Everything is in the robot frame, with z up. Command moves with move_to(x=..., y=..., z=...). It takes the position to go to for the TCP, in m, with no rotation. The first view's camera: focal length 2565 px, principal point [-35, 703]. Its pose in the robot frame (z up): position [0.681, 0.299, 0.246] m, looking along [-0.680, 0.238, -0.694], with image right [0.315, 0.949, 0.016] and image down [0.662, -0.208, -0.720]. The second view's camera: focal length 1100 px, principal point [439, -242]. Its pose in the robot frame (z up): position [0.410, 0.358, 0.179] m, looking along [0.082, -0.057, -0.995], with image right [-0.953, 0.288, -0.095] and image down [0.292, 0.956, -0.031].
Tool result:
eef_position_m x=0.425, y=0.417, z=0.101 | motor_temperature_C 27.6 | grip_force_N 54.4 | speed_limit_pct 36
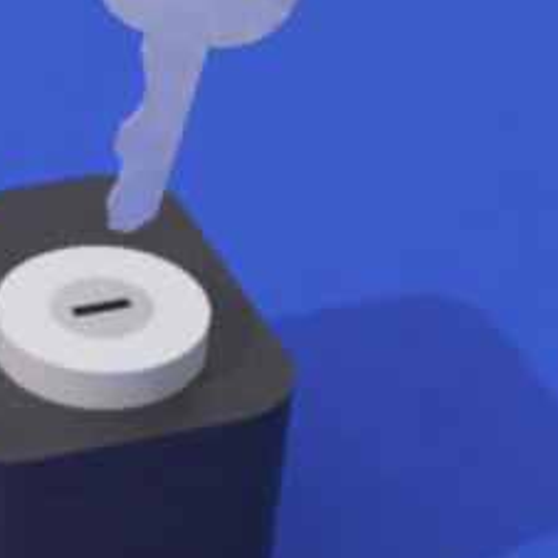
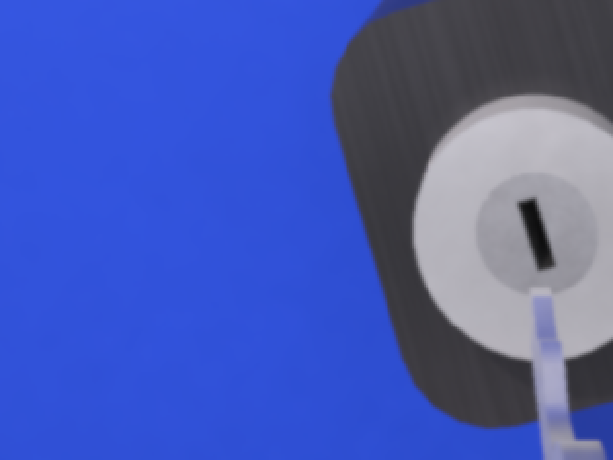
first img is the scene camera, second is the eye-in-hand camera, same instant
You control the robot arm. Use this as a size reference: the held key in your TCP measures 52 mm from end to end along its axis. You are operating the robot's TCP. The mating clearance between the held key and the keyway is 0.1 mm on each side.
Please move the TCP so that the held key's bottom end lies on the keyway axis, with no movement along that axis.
move_to(x=0.425, y=0.415, z=0.101)
